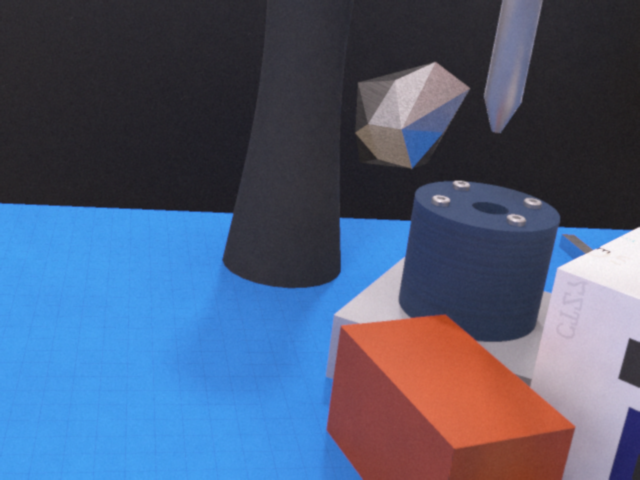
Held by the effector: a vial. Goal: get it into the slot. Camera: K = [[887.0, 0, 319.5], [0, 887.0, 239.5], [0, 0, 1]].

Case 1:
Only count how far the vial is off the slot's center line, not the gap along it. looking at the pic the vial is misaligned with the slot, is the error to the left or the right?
to the left
